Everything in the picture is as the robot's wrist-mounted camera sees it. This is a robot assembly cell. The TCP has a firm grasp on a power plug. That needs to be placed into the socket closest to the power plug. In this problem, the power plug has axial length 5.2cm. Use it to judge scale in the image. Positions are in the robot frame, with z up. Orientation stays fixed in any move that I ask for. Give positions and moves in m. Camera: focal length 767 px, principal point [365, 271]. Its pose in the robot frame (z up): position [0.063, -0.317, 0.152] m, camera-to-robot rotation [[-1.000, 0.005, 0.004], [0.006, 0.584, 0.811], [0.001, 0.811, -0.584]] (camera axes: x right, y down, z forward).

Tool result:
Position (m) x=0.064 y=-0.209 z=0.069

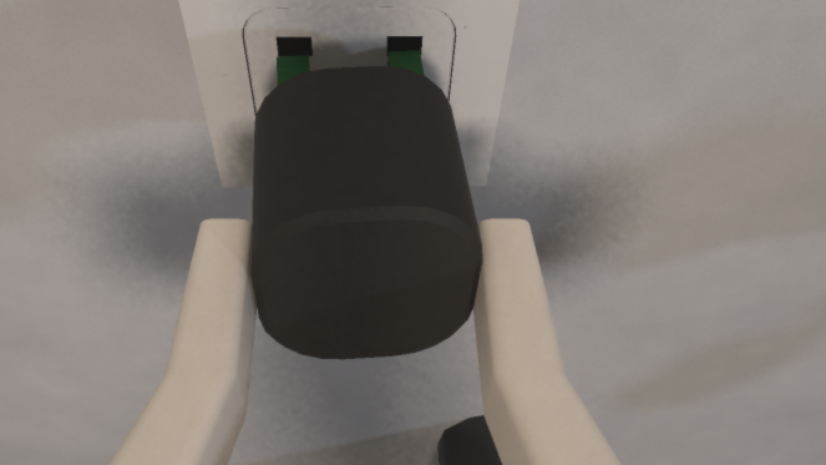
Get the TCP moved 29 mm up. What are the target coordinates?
x=0.064 y=-0.209 z=0.098
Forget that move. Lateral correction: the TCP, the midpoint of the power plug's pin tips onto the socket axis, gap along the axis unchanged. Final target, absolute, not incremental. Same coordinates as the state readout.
x=0.064 y=-0.211 z=0.069
